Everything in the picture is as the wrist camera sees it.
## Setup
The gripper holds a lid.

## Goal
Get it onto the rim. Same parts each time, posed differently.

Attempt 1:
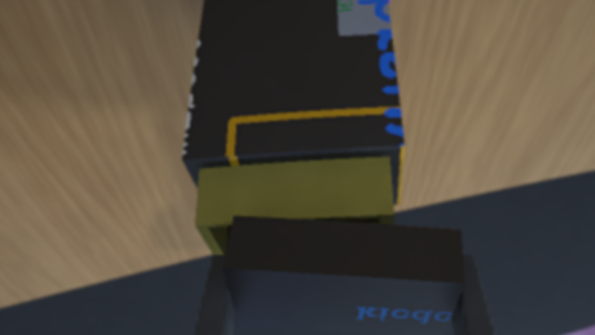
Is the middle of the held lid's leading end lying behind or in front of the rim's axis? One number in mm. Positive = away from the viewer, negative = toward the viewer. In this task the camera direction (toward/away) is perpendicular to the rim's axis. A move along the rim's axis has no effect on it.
-1

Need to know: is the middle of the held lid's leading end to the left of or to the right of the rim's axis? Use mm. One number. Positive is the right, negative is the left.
+10

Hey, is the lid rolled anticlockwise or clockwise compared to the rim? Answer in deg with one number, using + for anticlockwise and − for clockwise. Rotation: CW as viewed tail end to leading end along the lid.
-4.0

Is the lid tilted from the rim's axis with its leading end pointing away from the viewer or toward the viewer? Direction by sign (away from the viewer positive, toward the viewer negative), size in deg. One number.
+11.0
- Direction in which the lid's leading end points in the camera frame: [0.08, -0.85, 0.53]

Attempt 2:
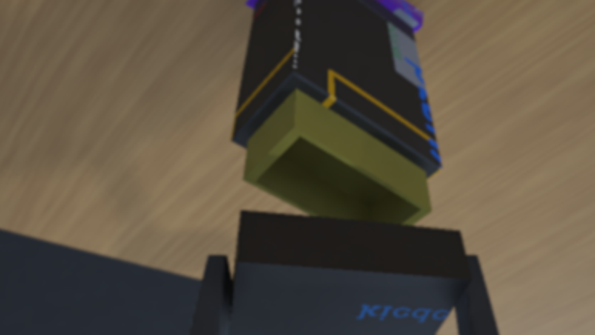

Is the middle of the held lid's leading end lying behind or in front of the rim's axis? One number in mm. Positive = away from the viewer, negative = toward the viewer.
0

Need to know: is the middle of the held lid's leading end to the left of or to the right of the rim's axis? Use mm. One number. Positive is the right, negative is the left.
0

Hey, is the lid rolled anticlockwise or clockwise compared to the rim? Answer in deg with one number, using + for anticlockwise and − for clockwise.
+27.8

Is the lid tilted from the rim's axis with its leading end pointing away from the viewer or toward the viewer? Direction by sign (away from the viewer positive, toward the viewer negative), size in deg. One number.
-0.7
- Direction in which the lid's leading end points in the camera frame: [-0.05, -0.82, 0.57]

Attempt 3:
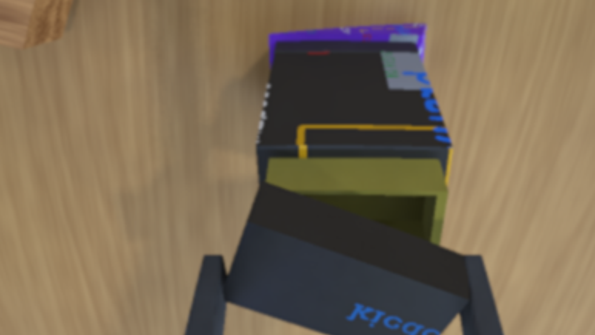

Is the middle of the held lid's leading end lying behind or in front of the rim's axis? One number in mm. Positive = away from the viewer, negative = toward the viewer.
-2

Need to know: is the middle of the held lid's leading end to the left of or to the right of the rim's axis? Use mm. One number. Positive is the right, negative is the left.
-2

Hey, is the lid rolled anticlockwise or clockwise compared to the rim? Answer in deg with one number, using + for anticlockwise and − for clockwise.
-20.1

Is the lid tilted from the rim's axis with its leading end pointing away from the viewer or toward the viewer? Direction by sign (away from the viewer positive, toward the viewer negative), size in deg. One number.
-2.4
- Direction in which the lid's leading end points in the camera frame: [0.12, -0.72, 0.69]

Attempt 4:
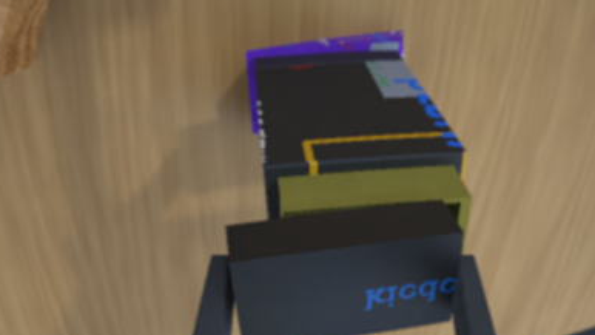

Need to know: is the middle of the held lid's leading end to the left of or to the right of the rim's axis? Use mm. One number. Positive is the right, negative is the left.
-9

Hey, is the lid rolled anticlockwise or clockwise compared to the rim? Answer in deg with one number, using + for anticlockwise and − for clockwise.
0.0

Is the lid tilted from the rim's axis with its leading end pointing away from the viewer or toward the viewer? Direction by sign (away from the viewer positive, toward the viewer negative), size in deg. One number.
+1.3
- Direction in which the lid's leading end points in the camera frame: [-0.19, -0.62, 0.76]

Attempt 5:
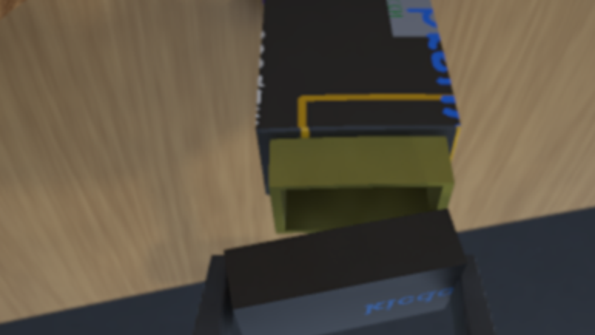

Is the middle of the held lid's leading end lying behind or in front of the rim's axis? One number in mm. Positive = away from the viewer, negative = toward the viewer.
-5

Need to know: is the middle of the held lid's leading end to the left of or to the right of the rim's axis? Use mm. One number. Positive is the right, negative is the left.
-6

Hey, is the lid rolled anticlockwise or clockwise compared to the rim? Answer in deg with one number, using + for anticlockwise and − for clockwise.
-0.6

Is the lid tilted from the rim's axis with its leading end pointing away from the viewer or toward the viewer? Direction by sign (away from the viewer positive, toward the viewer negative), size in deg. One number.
-3.9
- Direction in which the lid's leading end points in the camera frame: [-0.21, -0.89, 0.40]

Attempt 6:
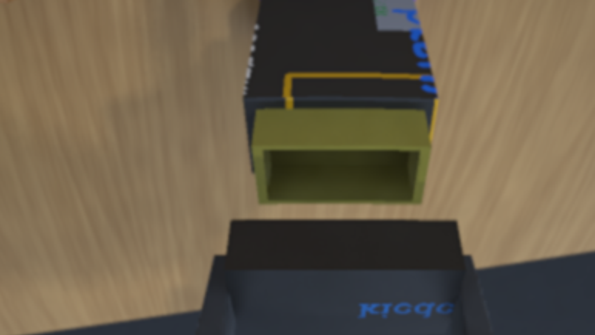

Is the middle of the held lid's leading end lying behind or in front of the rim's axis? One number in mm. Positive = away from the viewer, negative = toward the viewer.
0

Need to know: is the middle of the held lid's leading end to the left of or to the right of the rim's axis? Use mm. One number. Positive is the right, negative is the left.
0

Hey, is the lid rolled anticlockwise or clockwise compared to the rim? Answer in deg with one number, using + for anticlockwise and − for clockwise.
0.0

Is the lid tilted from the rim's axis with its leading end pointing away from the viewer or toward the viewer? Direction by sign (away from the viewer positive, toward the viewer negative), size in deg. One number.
0.0
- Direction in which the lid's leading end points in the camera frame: [0.00, -0.81, 0.58]

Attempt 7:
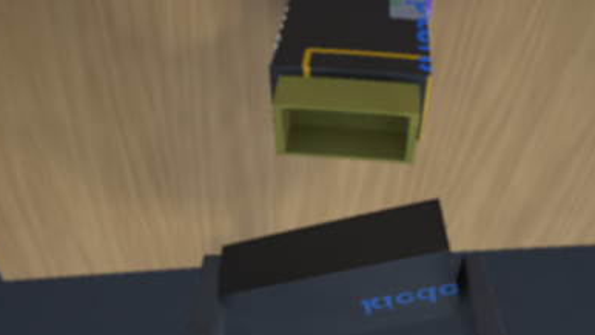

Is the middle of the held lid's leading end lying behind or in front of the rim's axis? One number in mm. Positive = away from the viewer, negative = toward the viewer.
-13

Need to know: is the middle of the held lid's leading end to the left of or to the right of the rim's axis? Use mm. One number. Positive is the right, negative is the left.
+2

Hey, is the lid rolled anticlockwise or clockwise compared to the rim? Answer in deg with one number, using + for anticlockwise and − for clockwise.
+17.0
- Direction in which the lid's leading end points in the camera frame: [-0.03, -0.83, 0.56]

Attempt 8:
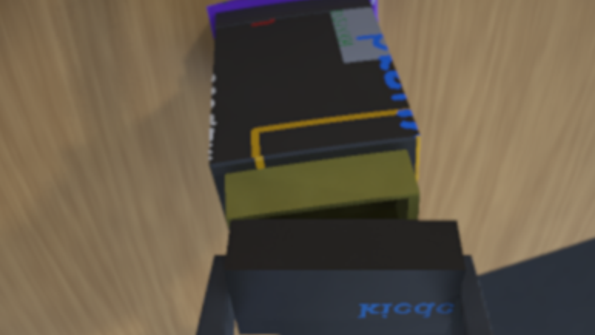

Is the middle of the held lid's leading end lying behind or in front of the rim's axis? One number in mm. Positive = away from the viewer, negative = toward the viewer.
0

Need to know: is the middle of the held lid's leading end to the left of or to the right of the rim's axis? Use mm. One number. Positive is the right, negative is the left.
+3

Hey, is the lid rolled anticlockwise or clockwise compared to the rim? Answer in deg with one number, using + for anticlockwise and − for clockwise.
-4.3

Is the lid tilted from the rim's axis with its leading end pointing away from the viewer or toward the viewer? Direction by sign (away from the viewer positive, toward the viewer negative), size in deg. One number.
0.0
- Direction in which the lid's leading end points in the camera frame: [0.00, -0.81, 0.58]
